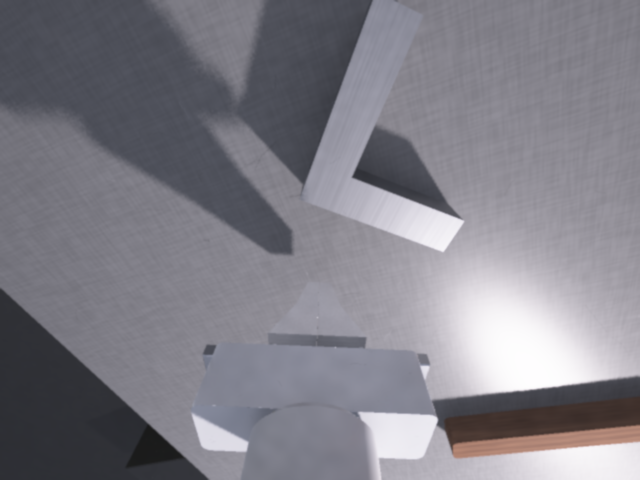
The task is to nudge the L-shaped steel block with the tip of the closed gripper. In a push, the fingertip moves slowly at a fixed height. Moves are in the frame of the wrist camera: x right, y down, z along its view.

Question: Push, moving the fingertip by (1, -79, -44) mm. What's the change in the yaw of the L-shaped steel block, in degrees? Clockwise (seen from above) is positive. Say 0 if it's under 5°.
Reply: 38
